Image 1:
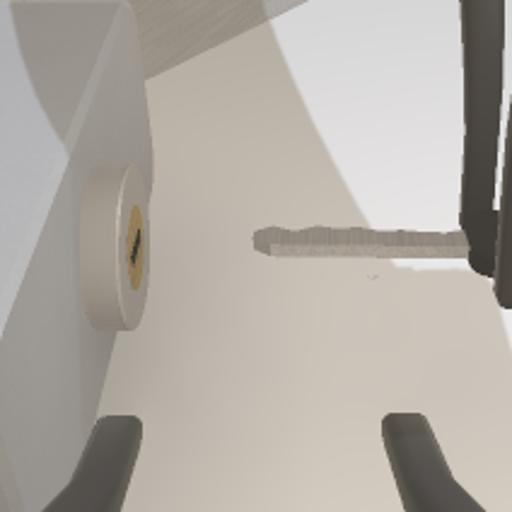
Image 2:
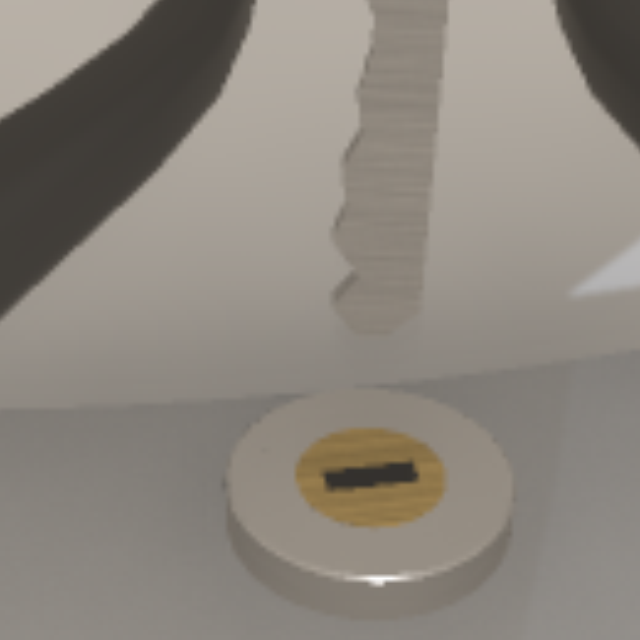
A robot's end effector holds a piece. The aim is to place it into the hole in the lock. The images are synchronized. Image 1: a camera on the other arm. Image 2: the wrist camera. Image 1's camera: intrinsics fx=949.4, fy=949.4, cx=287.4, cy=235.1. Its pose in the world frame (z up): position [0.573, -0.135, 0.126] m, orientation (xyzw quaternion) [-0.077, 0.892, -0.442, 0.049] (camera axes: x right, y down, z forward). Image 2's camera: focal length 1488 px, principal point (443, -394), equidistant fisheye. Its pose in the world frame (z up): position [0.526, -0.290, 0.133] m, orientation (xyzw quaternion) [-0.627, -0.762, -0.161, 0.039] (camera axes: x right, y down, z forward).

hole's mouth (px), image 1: (135, 247)
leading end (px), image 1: (253, 240)
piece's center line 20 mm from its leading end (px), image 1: (379, 241)
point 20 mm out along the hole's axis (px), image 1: (260, 247)
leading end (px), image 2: (371, 329)
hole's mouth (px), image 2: (371, 476)
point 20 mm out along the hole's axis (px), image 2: (380, 313)
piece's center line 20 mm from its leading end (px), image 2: (385, 134)
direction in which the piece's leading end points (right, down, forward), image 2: [-0.08, 0.98, 0.18]
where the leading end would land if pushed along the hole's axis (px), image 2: (362, 483)
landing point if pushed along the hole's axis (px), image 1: (136, 240)

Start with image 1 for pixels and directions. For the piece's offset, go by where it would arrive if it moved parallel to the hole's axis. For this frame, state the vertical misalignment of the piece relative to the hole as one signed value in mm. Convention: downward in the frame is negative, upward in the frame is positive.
+1.2 mm

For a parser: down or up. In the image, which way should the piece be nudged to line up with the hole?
down

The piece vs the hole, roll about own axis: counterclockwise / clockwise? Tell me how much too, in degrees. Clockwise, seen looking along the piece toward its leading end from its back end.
14° clockwise

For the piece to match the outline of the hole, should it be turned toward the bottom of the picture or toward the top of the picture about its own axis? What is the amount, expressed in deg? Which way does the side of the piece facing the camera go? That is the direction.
14° down
